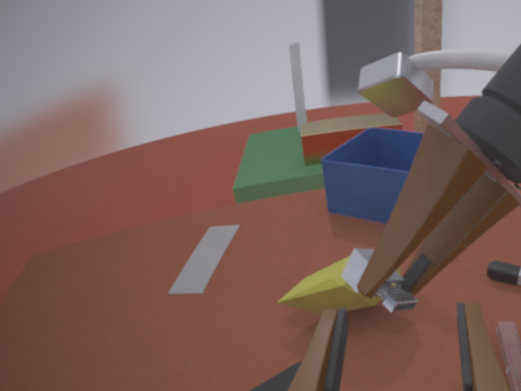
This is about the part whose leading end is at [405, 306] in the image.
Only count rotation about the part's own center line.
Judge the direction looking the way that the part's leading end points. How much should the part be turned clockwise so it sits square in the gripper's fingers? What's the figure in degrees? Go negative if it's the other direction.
-13
